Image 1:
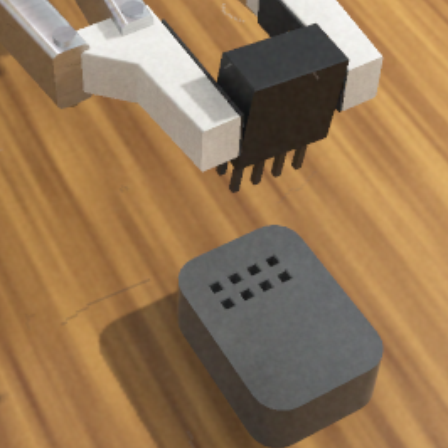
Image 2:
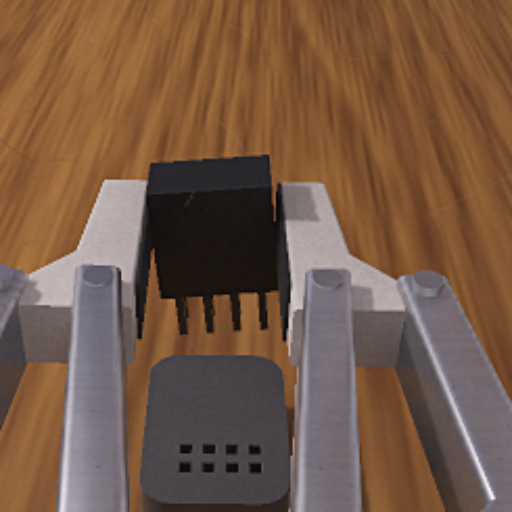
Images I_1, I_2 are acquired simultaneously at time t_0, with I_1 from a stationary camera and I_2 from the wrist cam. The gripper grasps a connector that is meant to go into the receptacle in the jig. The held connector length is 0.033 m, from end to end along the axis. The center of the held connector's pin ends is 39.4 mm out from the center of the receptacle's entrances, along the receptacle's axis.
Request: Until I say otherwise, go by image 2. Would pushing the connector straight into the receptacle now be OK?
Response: Not yet. Tilt the connector's upper end 6 degrees right and 2 degrees to the near side, pivoting on its tip. Then guide it straight in.

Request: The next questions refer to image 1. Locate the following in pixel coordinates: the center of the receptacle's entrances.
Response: (250, 281)

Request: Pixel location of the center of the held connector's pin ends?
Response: (258, 169)

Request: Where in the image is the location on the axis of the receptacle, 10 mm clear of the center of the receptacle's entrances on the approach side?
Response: (252, 255)

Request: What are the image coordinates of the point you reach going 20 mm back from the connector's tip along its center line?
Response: (275, 101)

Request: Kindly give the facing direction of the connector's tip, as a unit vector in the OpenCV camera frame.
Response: [-0.09, 0.68, 0.72]

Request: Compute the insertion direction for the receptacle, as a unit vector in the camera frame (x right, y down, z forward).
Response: [0.02, 0.68, 0.74]

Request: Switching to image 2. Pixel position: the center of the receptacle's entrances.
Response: (220, 457)

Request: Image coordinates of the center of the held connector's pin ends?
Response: (224, 321)

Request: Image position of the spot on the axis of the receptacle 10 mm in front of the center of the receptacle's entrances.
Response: (221, 425)

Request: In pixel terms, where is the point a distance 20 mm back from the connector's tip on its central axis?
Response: (215, 234)

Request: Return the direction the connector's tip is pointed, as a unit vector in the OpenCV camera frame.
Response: [0.07, 0.85, 0.52]

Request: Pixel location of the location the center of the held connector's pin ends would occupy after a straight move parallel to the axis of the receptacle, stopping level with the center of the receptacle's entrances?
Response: (220, 459)

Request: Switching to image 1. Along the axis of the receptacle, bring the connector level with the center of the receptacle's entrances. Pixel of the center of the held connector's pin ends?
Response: (249, 279)
